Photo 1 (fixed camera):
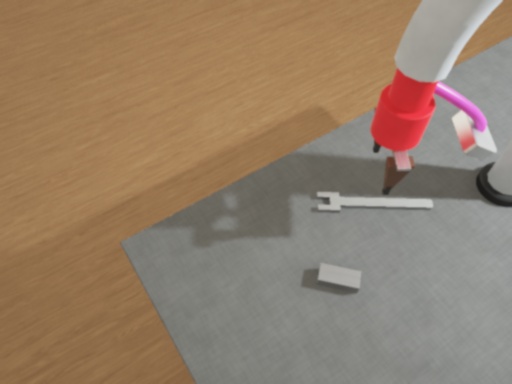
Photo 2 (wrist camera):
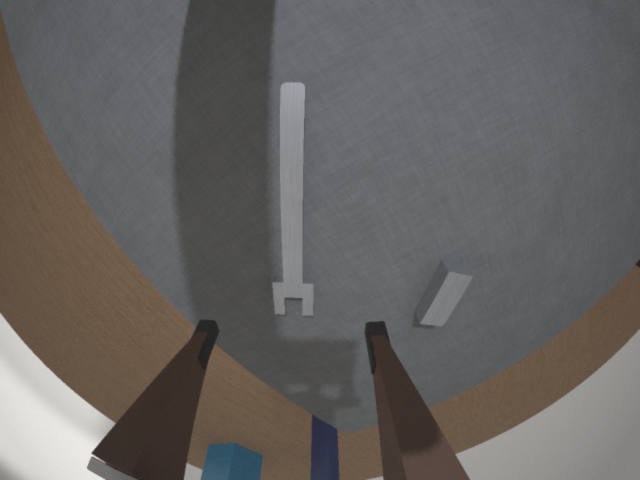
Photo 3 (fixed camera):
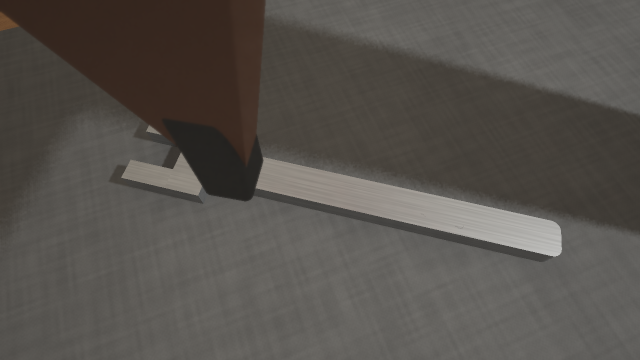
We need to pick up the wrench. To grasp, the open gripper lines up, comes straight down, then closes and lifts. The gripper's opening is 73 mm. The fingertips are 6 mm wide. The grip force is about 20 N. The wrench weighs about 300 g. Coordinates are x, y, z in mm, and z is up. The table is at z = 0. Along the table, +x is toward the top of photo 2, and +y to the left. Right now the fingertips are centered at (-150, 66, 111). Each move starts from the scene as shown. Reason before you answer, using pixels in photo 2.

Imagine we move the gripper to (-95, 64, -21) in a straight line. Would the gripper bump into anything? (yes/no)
Path of the gripper's tip: (289, 328) to (304, 159)
Height above the table: 111 mm to -21 mm
After 121 mm, a finger hits the table at (361, 179).
Answer: yes

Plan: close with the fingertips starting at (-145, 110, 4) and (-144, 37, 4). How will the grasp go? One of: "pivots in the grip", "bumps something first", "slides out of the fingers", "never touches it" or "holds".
Open fingertips: (249, 227) and (337, 225)
Their height above the table: 4 mm
Way in: clear.
The fingers overlap it by 6 mm from their tips.
Width at the pads: 16 mm
Once gripped, the pads press on it head-on.
Weight: about 300 g
Center of mass: (292, 226), 1 mm horizontally from the middle of where it's gripped
The pads can hold that.
Answer: holds

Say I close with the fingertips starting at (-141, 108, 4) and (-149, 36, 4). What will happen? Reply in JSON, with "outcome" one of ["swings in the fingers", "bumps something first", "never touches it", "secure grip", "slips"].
Open fingertips: (250, 222) and (338, 231)
Their height above the table: 4 mm
Way in: clear.
The fingers overlap it by 6 mm from their tips.
Width at the pads: 16 mm
Once gripped, the pads press on it about 5° from head-on.
Weight: about 300 g
Center of mass: (292, 226), 1 mm horizontally from the middle of where it's gripped
The pads can hold that.
Answer: {"outcome": "secure grip"}
